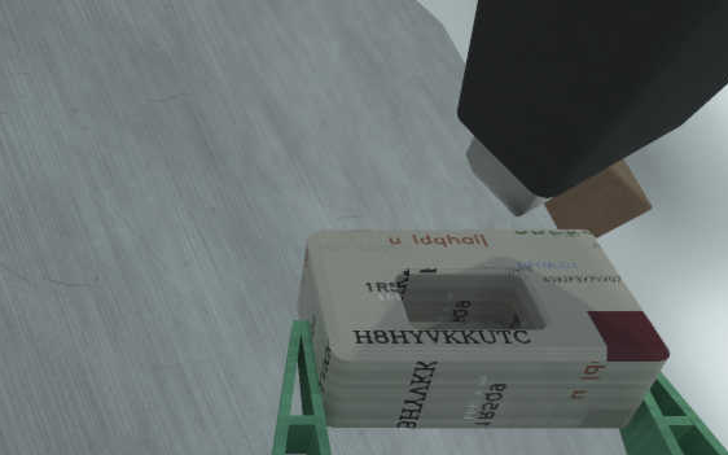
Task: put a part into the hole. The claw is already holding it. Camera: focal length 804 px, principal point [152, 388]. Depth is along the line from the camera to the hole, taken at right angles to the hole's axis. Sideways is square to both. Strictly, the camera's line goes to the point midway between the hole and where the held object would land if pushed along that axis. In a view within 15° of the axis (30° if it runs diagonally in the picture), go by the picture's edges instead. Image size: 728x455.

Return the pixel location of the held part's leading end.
[535, 170]
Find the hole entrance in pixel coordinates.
[469, 298]
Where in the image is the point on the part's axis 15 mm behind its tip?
[586, 88]
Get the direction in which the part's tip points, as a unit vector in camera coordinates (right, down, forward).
[0.02, 0.41, 0.91]
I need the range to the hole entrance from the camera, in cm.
13.5 cm
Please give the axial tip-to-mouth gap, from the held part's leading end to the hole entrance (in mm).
21
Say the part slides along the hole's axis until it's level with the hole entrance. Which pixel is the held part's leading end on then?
[490, 291]
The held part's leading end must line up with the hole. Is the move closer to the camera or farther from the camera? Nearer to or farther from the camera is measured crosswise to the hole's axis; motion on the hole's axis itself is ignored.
Closer
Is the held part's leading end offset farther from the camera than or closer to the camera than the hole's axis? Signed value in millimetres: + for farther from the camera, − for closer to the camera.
+3
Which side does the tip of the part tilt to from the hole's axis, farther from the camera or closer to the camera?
Farther
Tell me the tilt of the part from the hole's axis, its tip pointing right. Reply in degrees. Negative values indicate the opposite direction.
-9
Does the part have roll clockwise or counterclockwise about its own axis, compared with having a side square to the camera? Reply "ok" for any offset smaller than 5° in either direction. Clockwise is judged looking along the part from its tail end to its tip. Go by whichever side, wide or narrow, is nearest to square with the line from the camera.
Clockwise
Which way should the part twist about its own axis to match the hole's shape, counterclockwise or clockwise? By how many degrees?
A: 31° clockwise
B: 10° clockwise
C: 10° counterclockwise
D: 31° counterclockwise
A
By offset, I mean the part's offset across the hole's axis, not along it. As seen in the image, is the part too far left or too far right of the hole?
Too far right
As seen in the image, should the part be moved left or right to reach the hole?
Left
